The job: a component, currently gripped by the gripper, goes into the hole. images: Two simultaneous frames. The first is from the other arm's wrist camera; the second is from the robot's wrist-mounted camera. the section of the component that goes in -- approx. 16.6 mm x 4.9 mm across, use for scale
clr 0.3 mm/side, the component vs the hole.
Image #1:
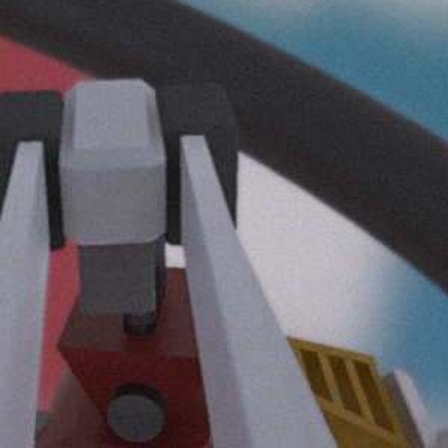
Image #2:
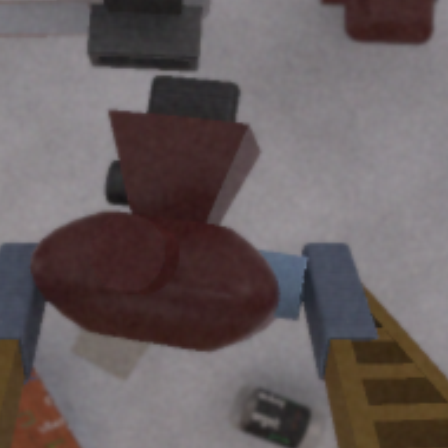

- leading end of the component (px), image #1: (144, 250)
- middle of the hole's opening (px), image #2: (143, 63)

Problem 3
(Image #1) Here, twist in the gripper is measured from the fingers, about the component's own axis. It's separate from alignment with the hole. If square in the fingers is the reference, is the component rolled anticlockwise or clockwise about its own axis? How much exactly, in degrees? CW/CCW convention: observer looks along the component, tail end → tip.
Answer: anticlockwise, 12°
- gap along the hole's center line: 4 mm
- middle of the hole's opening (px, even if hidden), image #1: (116, 267)

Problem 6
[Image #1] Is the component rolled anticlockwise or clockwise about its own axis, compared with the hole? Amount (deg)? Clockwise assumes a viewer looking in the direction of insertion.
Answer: anticlockwise, 12°

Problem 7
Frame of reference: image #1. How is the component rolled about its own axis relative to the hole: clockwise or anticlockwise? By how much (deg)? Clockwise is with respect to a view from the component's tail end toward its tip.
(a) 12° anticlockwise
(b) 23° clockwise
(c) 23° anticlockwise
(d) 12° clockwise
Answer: a
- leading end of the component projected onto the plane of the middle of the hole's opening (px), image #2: (198, 59)

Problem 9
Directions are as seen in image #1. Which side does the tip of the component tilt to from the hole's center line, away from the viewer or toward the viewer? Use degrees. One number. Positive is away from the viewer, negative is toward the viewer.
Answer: 5

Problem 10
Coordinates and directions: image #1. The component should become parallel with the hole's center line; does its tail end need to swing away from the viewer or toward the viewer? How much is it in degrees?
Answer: away, 5°

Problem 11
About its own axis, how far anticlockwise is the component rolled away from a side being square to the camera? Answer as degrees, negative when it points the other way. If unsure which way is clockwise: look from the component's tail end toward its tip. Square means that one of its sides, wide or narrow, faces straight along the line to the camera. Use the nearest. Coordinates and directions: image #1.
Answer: 10
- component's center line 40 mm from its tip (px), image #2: (163, 296)
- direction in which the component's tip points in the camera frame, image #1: [-0.04, -0.95, -0.31]
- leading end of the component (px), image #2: (196, 81)
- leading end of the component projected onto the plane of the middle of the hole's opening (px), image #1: (143, 225)
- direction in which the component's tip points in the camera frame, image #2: [0.15, -0.99, 0.01]
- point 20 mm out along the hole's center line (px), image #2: (136, 164)
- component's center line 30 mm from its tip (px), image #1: (149, 413)

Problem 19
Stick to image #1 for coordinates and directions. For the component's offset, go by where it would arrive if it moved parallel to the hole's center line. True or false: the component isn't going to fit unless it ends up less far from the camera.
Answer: True

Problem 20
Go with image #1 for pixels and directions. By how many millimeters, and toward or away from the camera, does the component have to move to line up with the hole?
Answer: 10 mm toward the camera.

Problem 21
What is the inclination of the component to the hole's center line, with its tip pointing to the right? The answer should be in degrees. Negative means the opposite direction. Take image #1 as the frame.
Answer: 0

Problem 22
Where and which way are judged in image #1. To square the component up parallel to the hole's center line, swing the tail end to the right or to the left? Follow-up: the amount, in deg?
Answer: 0°

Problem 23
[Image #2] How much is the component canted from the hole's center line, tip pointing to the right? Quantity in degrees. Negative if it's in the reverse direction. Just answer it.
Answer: 5

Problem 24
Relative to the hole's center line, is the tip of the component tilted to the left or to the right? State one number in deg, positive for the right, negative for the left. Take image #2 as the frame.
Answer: 5
